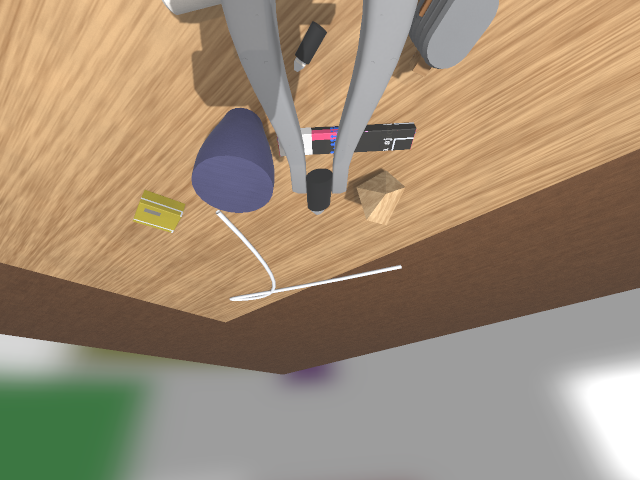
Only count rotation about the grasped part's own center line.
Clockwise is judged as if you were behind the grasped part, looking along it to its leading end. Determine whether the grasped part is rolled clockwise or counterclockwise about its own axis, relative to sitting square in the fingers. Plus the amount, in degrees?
counterclockwise, 16°
